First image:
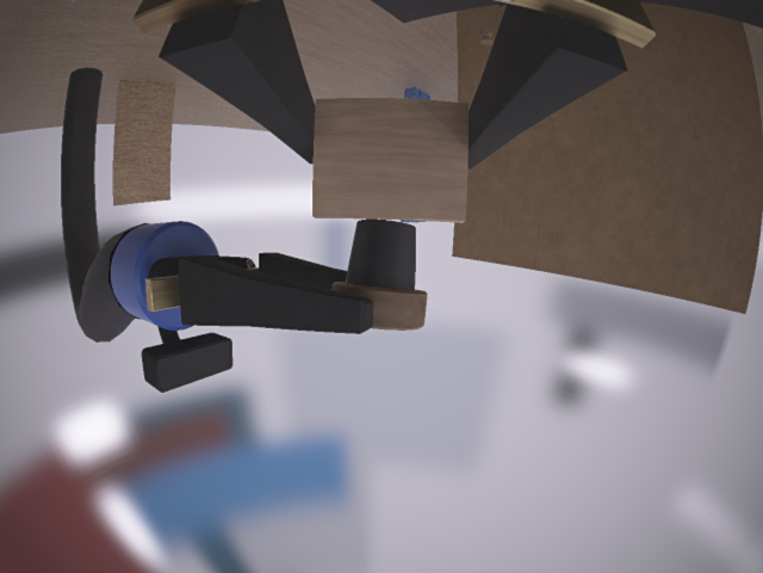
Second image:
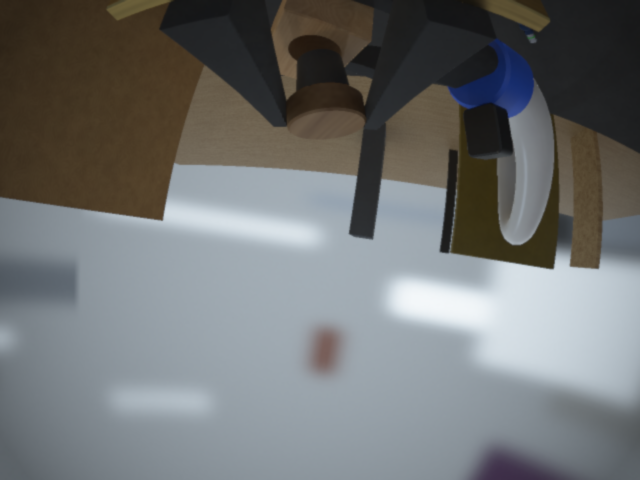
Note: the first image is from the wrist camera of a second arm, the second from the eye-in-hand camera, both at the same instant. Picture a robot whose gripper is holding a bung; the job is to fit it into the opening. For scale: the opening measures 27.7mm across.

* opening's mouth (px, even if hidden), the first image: (378, 217)
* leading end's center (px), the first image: (386, 225)
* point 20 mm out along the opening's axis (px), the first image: (377, 264)
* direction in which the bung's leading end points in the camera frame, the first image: [0.10, -0.99, -0.03]
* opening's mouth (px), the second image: (314, 52)
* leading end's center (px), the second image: (319, 62)
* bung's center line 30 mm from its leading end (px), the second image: (325, 110)
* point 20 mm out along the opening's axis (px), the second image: (308, 82)
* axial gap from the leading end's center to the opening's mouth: 2.9 mm
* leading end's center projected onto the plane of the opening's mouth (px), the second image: (320, 58)
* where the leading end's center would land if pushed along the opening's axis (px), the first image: (386, 217)
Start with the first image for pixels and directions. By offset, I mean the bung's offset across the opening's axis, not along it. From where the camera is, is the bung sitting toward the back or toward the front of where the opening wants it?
front
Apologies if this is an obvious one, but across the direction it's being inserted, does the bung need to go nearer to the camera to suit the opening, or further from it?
further
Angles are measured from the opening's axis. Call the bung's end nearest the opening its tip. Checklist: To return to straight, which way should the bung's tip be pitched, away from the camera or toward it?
The tip should be pitched 13° toward the camera.
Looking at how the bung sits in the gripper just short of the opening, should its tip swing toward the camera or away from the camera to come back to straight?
Its tip should swing 13° toward the camera.
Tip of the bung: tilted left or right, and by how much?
Right by 4°
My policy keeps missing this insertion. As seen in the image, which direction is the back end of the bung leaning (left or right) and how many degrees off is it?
Left, 4 degrees
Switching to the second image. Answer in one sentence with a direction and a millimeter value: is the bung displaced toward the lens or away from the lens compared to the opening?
It is displaced 4.6 mm away from the lens.
